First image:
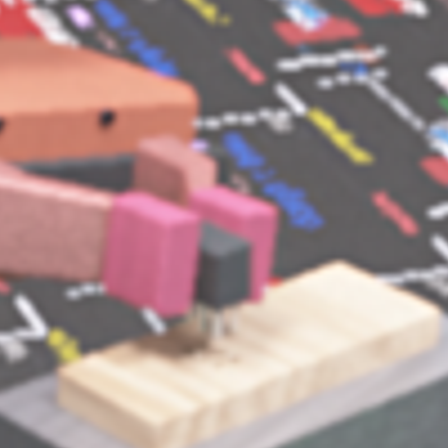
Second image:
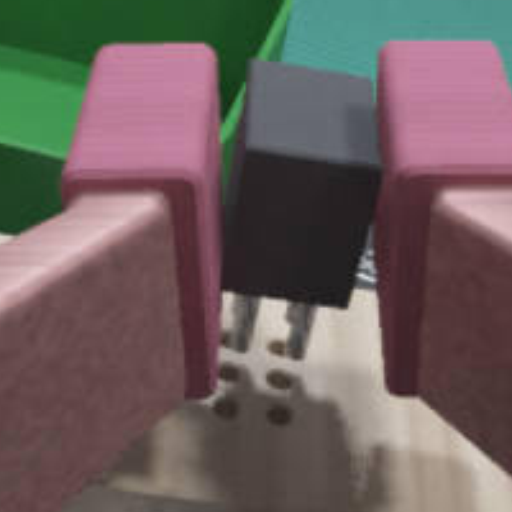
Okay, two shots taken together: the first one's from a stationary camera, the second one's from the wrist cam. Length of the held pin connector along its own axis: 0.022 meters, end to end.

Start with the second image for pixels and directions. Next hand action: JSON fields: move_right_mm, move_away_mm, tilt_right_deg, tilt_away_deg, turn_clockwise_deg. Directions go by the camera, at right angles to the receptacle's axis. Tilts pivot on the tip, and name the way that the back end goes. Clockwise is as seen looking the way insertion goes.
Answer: {"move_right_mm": -0.1, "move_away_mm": -0.1, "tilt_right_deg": 0, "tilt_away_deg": 0, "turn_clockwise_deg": 0}
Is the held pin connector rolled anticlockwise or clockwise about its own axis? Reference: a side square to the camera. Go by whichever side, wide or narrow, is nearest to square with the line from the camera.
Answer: anticlockwise
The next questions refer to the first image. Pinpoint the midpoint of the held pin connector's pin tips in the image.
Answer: [210, 325]
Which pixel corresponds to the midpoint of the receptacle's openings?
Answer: [210, 354]
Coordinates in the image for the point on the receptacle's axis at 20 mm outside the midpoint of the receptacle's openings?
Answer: [211, 275]
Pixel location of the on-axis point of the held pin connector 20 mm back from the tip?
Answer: [211, 245]
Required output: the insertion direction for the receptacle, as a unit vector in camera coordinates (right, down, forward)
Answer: [-0.03, 0.86, 0.50]
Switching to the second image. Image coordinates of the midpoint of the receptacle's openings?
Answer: [254, 375]
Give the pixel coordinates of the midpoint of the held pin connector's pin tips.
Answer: [268, 315]
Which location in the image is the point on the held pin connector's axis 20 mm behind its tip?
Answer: [309, 130]
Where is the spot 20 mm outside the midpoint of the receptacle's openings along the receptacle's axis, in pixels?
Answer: [292, 204]
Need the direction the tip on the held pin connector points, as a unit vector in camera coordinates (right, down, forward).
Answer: [-0.17, 0.83, 0.53]
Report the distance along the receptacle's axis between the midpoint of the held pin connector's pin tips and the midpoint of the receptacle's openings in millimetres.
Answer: 7.5 mm
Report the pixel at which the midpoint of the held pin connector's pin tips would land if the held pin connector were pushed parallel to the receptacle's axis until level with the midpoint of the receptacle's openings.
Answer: [254, 375]
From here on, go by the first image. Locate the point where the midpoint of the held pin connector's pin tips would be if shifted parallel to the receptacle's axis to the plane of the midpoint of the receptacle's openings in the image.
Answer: [210, 354]
